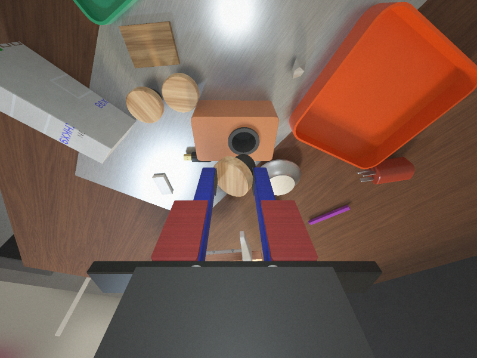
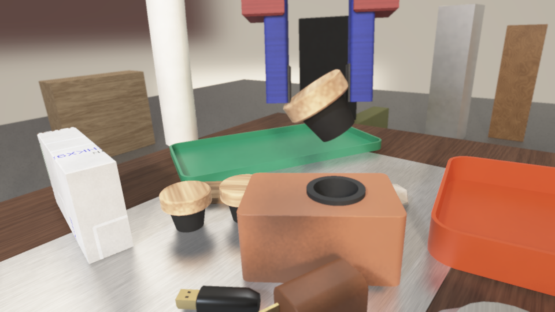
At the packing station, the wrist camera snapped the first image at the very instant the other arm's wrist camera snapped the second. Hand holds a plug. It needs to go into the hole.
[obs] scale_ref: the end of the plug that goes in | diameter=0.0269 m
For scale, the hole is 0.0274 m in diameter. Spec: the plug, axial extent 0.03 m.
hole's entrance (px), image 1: (243, 142)
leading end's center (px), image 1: (245, 163)
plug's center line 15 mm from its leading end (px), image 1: (237, 171)
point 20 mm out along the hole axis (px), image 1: (244, 153)
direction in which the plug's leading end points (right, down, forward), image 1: [0.54, -0.54, 0.65]
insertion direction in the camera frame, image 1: [0.00, -0.67, 0.74]
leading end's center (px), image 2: (338, 130)
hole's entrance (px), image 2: (335, 187)
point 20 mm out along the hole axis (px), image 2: (336, 157)
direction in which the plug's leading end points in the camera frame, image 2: [0.57, 0.80, 0.20]
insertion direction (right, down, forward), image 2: [0.04, 0.94, 0.33]
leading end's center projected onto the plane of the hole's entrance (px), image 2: (337, 188)
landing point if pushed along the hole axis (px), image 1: (244, 143)
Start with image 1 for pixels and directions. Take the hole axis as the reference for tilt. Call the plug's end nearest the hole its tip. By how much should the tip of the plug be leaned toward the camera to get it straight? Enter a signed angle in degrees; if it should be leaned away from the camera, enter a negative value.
6°
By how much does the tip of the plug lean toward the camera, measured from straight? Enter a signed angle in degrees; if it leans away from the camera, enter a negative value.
-6°
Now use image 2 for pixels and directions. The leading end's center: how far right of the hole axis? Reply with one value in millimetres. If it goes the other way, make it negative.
0.9
